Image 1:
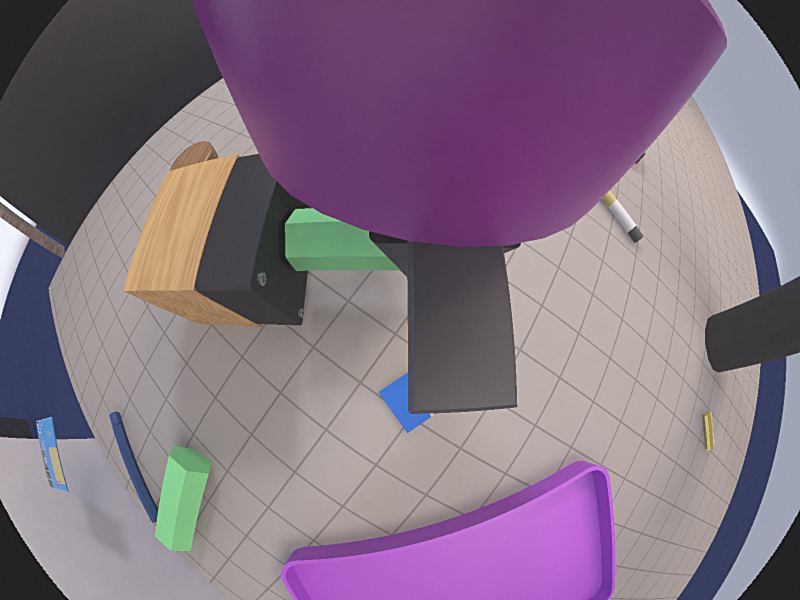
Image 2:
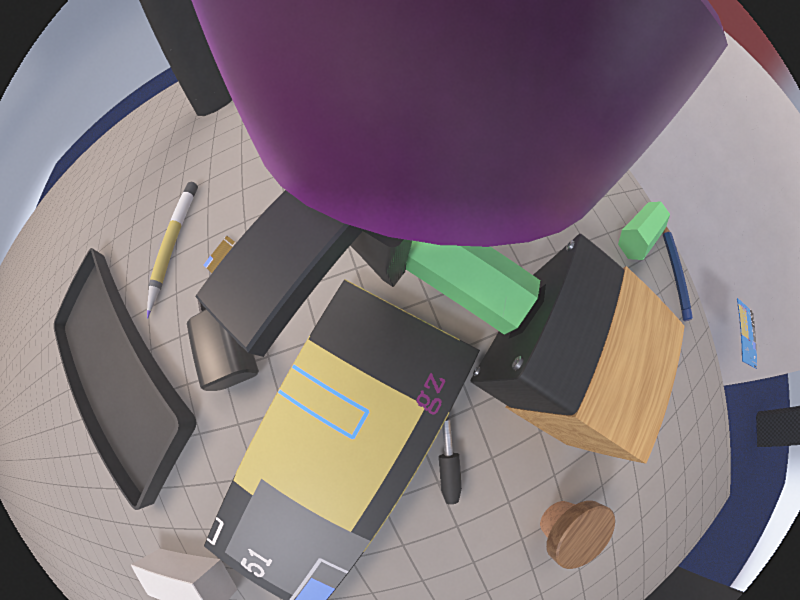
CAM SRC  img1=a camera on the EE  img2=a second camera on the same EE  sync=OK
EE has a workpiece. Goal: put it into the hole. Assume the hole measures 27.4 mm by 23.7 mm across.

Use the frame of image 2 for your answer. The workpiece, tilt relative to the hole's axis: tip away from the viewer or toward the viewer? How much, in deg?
0°
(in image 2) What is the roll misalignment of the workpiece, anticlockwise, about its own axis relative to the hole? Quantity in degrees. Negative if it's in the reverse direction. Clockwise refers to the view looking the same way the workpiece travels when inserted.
0
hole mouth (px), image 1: (289, 240)
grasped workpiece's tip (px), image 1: (295, 240)
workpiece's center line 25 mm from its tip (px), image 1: (352, 238)
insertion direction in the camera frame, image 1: [-1.00, -0.01, -0.03]
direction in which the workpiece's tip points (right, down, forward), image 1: [-1.00, -0.01, -0.03]
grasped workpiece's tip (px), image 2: (522, 307)
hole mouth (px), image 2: (527, 311)
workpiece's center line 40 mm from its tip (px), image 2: (440, 253)
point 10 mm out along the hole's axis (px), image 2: (508, 298)
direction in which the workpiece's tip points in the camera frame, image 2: [0.82, 0.55, -0.14]
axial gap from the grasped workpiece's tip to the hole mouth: 3 mm
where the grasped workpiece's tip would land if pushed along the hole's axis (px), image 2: (527, 311)
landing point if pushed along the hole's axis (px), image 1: (289, 240)
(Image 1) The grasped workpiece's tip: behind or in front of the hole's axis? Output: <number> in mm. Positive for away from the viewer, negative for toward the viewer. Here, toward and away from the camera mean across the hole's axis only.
0
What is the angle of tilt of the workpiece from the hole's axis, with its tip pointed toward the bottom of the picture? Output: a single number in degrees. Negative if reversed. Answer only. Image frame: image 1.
0
